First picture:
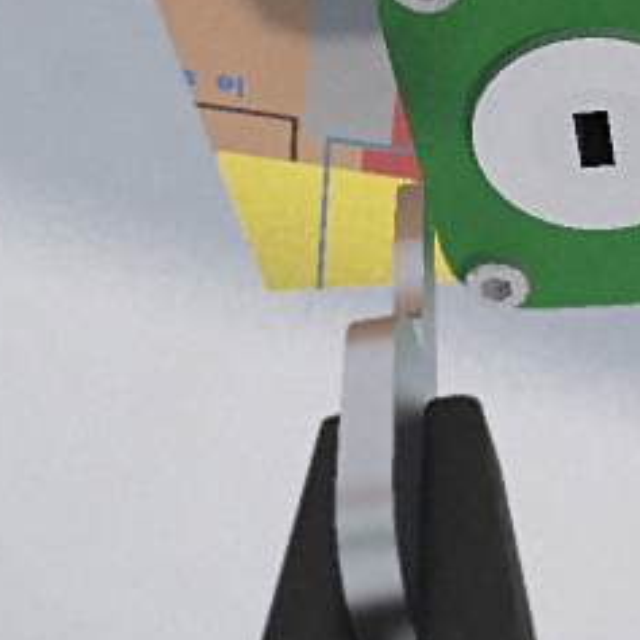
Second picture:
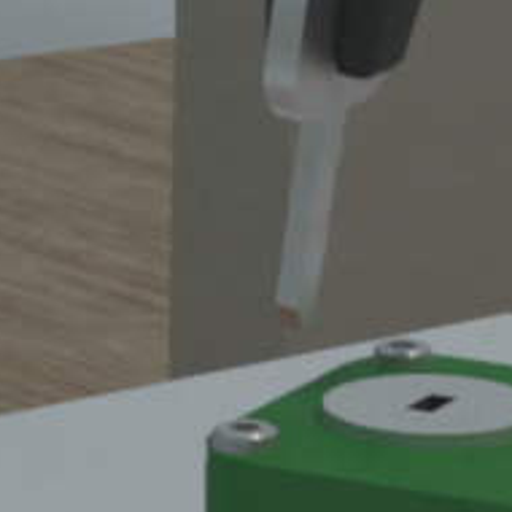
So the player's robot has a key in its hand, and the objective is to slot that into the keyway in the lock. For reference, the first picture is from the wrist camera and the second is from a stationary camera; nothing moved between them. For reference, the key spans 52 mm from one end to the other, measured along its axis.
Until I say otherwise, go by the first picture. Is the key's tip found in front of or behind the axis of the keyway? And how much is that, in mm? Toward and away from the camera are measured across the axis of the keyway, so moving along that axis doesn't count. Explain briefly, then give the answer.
The first picture: tip at [413, 190], keyway at [594, 139]
The second picture: tip at [295, 325], keyway at [431, 403]
Let g be the gap along the axis, d the offset away from the first picture's camera, and s the offset to the right in the first picture
s ≈ -16.6 mm
In the first picture it looks 5.4 mm out along the axis: 0.63 g + 0.77 d + 0.08 s = 5.4
In the second picture it looks 8.1 mm out along the axis: 0.96 g - 0.21 d - 0.17 s = 8.1
Solving: g = 6.3 mm, d = 3.6 mm
Answer: behind, 3.6 mm
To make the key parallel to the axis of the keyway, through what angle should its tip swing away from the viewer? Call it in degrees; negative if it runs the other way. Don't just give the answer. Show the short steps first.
If it were straight, the key would be seen about 42° from end-on
It's seen about 40° from end-on
Its tail end leans 42 - 40 = 2° toward the viewer, so its tip points away from the viewer
Answer: -2
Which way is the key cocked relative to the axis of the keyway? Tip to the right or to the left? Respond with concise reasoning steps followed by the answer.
Tip at [413, 190]
30 mm back along its center line: [413, 437]
If it were straight, that would be at [366, 439]
The difference has a component of 46.7 px to the right
At about 12.66 px/mm, that's 46.7 / 12.66 = 3.7 mm
Its tail end leans asin(3.7 / 30) = 7° that way, so its tip points to the left
Answer: left
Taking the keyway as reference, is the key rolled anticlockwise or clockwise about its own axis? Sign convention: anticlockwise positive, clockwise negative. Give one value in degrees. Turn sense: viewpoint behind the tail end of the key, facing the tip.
2
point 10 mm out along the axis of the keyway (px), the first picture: [591, 208]
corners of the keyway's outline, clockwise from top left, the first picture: [572, 112], [607, 109], [615, 165], [581, 167]
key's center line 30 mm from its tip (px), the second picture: [332, 64]
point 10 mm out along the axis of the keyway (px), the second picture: [434, 314]
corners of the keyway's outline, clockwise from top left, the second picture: [403, 409], [430, 394], [458, 398], [431, 413]
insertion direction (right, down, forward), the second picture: [-0.06, 0.97, 0.24]
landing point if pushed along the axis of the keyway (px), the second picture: [294, 380]
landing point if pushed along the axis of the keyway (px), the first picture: [421, 148]
